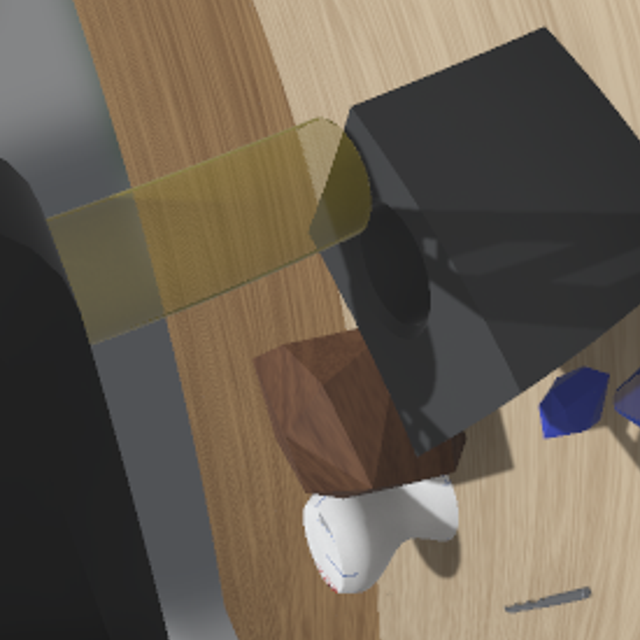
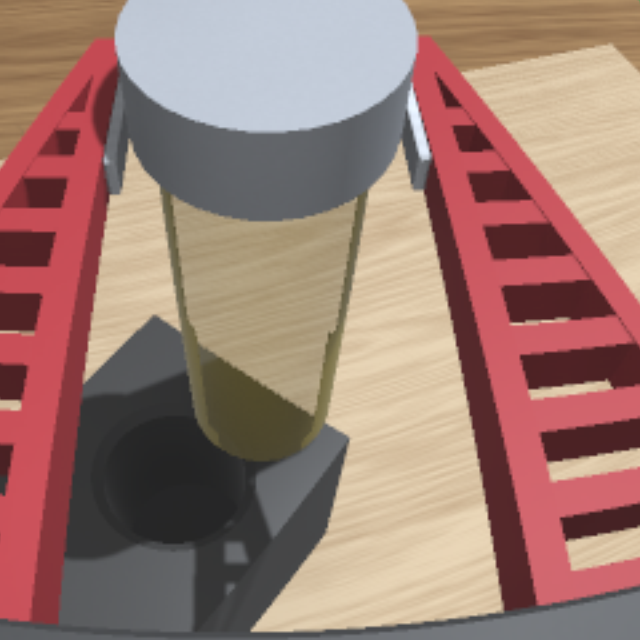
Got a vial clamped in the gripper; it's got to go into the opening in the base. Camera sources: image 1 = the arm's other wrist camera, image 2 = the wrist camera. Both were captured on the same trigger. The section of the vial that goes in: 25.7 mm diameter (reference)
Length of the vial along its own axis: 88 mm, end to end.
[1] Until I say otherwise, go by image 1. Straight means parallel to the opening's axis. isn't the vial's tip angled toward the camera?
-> no
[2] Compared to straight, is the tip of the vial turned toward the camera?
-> No
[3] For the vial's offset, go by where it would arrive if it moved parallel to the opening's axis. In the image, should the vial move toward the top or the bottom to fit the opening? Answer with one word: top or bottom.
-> bottom
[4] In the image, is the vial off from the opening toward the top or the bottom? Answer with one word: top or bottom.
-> top
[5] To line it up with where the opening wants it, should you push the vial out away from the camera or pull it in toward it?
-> Pull in
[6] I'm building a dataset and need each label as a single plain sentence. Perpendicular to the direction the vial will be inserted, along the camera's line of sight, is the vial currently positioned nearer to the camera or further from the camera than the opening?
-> It is positioned further from the camera.
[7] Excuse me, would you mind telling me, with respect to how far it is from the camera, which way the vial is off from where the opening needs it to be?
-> Too far from the camera
